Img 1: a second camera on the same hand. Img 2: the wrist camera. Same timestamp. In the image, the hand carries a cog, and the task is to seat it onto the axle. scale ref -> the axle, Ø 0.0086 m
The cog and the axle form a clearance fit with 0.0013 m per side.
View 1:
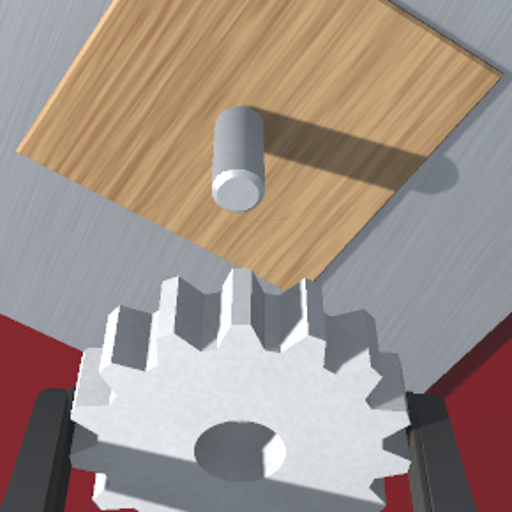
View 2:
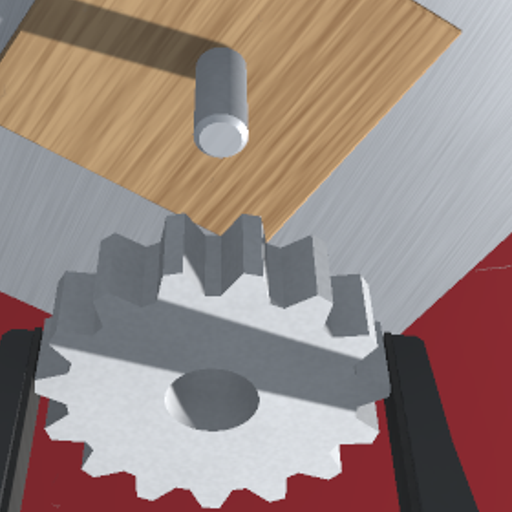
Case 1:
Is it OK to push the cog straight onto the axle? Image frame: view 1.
Yes. It's lined up and straight, so push it straight on.
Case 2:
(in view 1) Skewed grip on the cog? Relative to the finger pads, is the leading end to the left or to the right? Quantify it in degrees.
0 deg
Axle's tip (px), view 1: (238, 194)
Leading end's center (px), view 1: (240, 392)
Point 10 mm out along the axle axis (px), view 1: (237, 233)
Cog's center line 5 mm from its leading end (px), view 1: (240, 422)
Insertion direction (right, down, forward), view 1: [0.01, -0.58, 0.82]
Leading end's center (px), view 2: (212, 338)
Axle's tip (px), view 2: (220, 139)
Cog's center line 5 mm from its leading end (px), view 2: (212, 369)
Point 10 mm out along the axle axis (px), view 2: (220, 180)
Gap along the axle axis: 42 mm
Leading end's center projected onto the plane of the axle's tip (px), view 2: (215, 135)
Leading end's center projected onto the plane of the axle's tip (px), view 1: (243, 198)
